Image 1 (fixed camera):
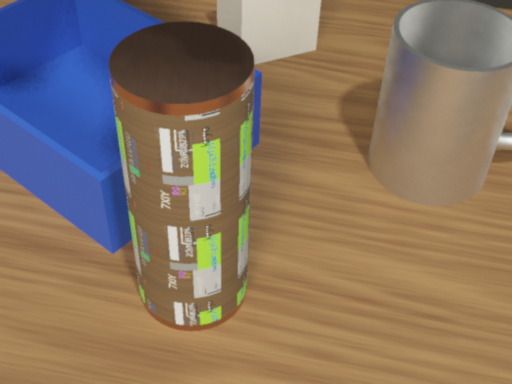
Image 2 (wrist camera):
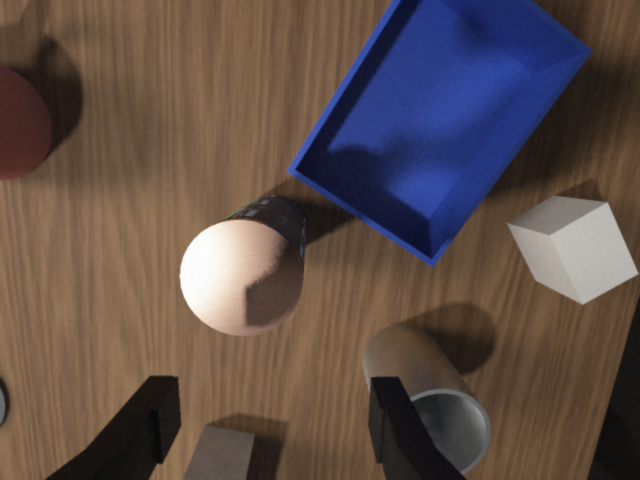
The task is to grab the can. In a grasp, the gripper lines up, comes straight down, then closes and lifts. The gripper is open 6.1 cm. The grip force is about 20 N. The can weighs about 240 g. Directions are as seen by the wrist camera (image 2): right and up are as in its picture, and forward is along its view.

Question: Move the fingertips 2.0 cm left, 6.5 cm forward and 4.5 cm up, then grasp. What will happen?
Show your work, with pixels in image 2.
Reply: Open fingertips: (191, 252) and (312, 254)
Their height above the table: 10.6 cm
Way in: clear.
The fingers overlap it by 2.8 cm from their tips.
Width at the pads: 5.2 cm
Once gripped, the pads press on it head-on.
Weight: about 240 g
Center of mass: (262, 245), 0.5 cm horizontally from the middle of where it's gripped
The pads can hold that.
Answer: It's held firmly, and lifts cleanly.
